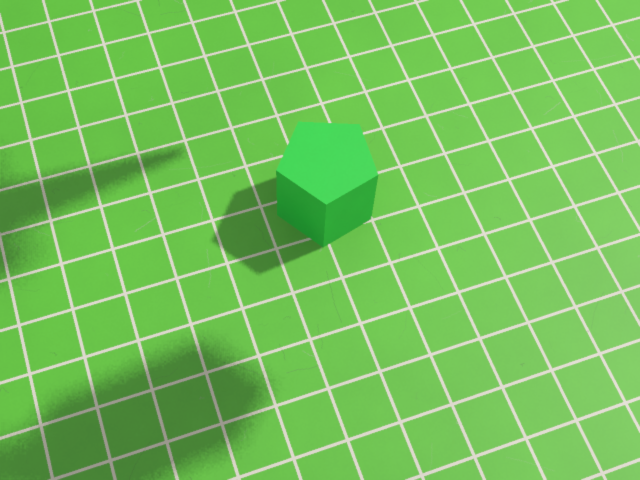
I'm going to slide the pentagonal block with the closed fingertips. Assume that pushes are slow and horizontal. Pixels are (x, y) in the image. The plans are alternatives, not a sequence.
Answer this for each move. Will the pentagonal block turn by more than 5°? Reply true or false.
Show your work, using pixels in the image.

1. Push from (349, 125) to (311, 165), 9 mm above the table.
Center of mass: (326, 182)
Looking along the push, its line passes 11 mm right of the center of mass.
Pushing on the right turns it counterclockwise.
Answer: true

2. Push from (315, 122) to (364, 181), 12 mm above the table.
Center of mass: (326, 182)
Looking along the push, its line passes 13 mm left of the center of mass.
Pushing on the left turns it clockwise.
Answer: true
